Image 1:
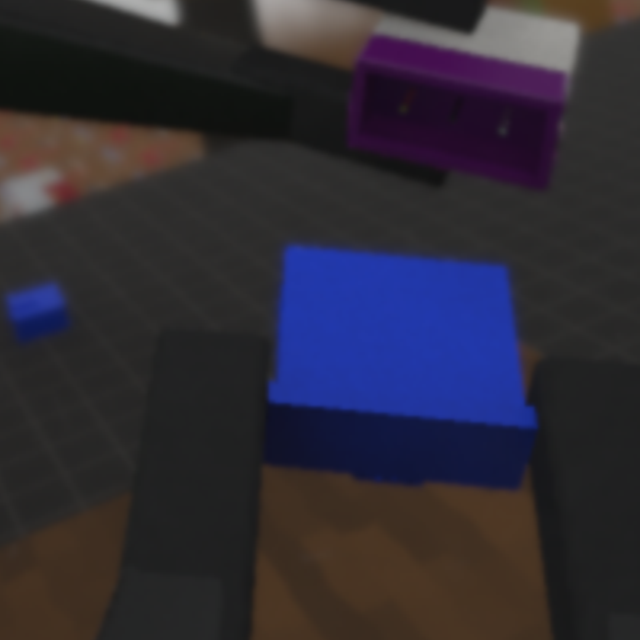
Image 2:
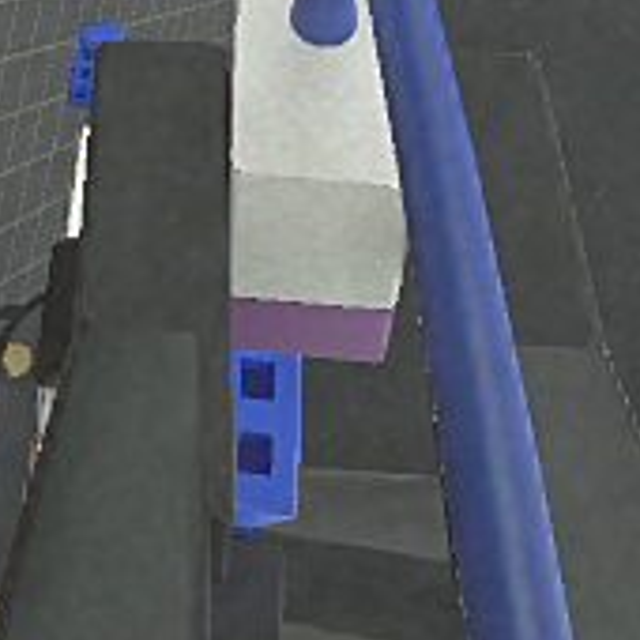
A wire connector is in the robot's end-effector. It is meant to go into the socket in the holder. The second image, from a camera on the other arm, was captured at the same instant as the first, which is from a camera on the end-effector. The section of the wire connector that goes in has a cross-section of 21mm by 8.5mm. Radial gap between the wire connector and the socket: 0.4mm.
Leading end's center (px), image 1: (390, 283)
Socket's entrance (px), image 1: (450, 125)
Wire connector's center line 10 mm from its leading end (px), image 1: (393, 370)
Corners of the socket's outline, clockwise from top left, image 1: (365, 71), (548, 110), (536, 180), (358, 138)
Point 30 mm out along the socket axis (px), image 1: (395, 261)
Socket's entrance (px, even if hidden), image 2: (302, 202)
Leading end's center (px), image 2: (257, 379)
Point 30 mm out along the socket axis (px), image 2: (281, 377)
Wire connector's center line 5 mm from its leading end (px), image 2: (243, 386)
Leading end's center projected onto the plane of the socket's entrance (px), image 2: (274, 200)
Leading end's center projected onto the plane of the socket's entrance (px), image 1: (447, 141)

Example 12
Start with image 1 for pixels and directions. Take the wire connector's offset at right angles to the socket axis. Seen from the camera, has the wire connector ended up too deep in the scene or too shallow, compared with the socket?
Too deep

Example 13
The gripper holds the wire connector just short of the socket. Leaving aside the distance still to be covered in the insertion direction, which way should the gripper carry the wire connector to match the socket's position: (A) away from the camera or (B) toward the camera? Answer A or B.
B

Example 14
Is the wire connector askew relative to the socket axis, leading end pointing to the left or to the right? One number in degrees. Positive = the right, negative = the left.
-18

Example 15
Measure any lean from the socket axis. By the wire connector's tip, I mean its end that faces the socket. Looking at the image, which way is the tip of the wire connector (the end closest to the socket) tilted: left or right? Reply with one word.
left

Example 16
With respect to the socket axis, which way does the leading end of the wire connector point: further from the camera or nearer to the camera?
Nearer

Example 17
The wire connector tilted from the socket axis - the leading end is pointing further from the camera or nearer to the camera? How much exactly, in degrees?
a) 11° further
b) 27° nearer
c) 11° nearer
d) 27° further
c

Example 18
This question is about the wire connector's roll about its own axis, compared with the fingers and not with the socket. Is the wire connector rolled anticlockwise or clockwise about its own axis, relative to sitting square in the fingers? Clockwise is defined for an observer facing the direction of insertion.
Clockwise

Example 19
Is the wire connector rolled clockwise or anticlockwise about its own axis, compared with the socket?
Clockwise
